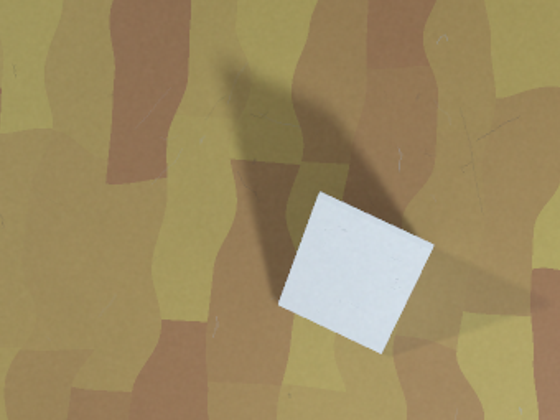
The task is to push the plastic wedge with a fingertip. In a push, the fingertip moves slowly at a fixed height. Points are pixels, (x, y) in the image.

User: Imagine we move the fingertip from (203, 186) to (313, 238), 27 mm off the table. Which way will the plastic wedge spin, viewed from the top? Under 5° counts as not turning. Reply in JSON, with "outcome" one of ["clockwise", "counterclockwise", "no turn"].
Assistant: {"outcome": "no turn"}
